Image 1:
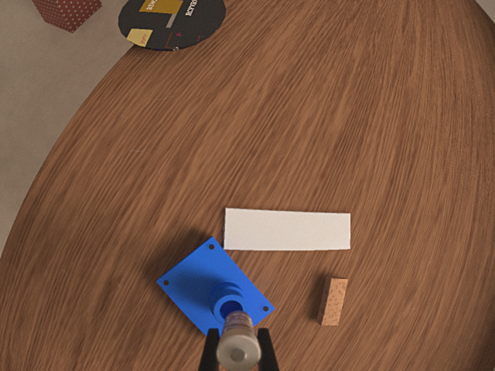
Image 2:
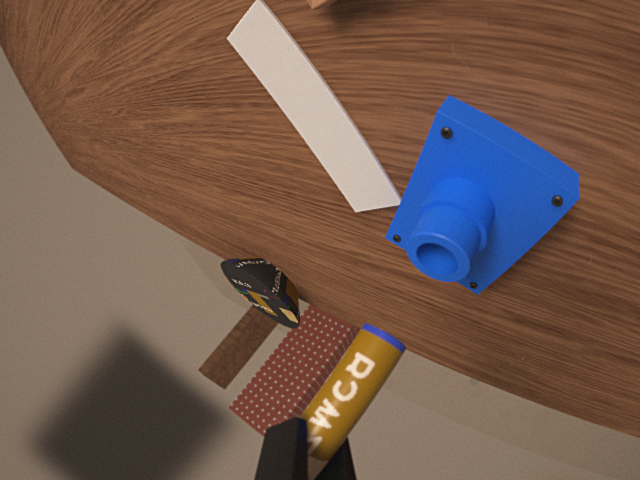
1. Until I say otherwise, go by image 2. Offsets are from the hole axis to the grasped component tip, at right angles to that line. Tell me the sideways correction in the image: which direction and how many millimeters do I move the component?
Right, 2.5 mm
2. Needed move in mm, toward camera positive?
2.6 mm
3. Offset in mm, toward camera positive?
-2.6 mm
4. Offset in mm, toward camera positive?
-2.6 mm
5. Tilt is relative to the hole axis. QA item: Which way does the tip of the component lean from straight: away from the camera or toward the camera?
The tip leans 13° toward the camera.
